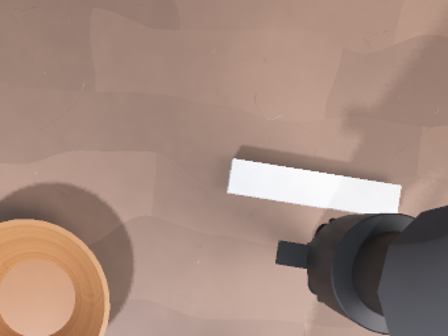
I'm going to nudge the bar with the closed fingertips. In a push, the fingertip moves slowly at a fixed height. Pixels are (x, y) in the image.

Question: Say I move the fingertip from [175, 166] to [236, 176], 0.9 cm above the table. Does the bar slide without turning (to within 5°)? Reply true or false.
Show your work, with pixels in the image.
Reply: In the image, it goes mostly right.
The center of mass is at [312, 189].
The push's line passes through the center of mass.
Pushing right, through the center of mass, slides it with almost no turn.
Answer: true
